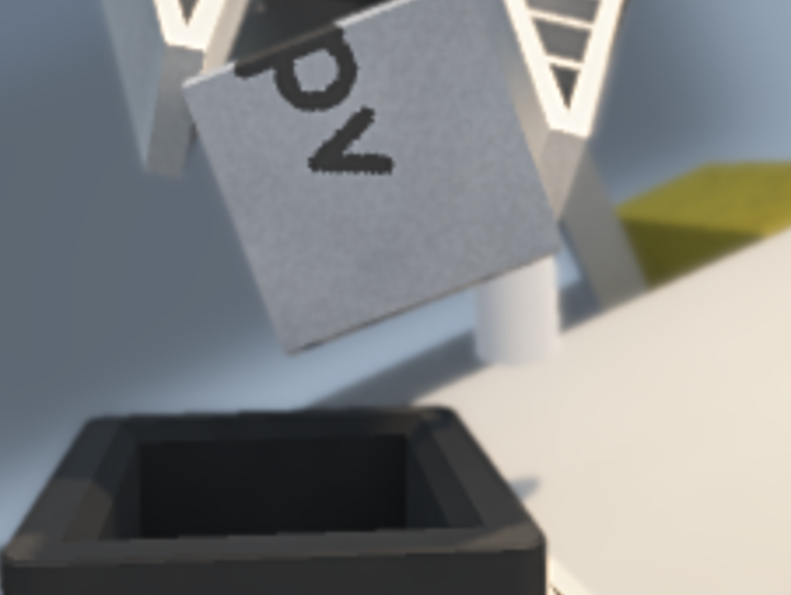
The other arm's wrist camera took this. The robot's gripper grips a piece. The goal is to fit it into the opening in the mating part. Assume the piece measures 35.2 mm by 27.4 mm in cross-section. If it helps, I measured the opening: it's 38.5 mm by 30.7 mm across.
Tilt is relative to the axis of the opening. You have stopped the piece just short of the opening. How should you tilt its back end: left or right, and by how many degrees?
Right, 20°
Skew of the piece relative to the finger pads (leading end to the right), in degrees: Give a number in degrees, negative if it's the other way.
33
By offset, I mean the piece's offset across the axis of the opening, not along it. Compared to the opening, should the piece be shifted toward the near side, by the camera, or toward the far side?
Toward the near side, 10.7 mm.
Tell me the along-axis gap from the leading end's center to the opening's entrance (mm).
15.7 mm
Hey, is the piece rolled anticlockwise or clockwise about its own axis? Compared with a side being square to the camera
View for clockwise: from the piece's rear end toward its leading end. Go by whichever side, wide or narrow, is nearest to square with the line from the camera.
Anticlockwise
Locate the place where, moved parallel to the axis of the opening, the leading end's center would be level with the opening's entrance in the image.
[408, 436]
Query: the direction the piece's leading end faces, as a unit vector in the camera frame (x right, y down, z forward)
[0.36, 0.93, 0.08]
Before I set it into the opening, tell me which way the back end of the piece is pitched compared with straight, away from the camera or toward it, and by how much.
Away from the camera by 2°
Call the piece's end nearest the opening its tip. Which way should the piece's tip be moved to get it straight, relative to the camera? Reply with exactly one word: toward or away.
away
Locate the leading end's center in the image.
[406, 291]
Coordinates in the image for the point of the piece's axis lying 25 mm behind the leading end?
[321, 67]
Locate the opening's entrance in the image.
[272, 465]
